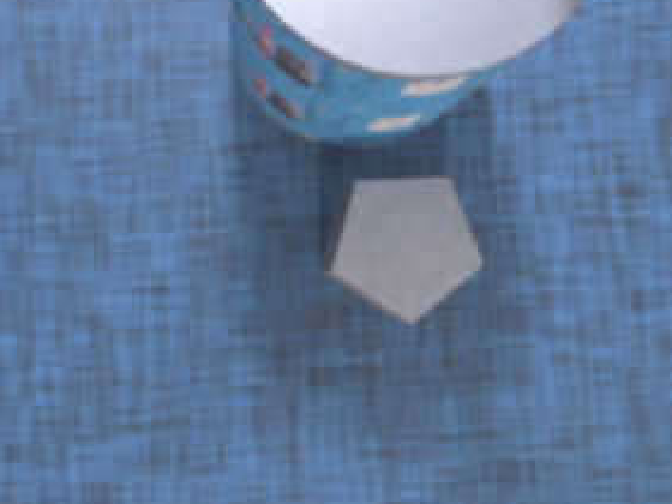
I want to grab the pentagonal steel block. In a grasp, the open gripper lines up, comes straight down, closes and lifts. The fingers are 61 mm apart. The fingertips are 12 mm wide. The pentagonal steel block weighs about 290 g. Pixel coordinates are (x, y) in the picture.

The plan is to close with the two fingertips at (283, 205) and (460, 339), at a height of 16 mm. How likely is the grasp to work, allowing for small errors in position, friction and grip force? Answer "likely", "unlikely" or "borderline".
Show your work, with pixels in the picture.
Way in: clear.
The fingers overlap it by 23 mm from their tips.
Width at the pads: 31 mm
Once gripped, the pads press on it about 20° from head-on.
Weight: about 290 g
Center of mass: (394, 244), 10 mm horizontally from the middle of where it's gripped
The pads can hold that.
Answer: likely
